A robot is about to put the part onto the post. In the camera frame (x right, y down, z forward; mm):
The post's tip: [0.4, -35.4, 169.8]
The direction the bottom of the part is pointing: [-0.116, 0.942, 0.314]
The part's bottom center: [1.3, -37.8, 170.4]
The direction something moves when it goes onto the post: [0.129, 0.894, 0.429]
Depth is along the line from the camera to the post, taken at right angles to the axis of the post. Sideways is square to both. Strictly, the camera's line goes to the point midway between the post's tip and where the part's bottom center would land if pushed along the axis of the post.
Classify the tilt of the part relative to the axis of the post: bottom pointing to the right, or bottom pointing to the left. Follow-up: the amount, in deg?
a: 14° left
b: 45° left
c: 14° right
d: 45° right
a
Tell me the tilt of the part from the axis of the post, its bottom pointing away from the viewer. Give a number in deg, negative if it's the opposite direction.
-7
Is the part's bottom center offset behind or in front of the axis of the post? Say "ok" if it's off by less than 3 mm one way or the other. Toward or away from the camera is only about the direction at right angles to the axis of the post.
ok
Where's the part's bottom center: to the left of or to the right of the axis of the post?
Right
